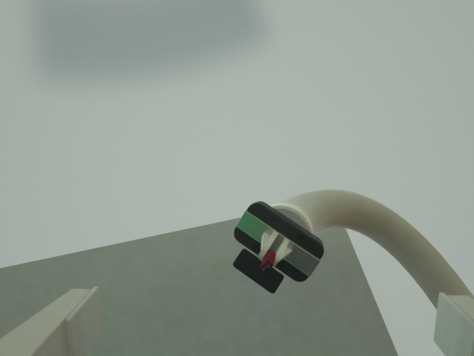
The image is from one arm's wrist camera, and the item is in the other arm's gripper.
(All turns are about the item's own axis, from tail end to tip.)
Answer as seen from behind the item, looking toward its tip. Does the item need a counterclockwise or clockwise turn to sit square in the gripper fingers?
clockwise

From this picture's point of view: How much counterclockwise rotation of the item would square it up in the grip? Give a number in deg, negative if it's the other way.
11
